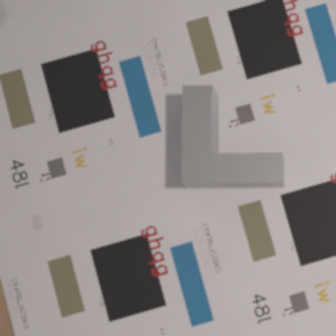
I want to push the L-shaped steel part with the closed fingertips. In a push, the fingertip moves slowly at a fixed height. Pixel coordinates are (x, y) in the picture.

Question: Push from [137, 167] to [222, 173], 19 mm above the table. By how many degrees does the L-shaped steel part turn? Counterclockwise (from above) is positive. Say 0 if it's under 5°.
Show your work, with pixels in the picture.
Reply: In the picture, it goes mostly right.
The center of mass is at [221, 151].
The push's line passes below the center of mass.
Pushing right, below the center of mass, turns it counterclockwise.
Answer: 40
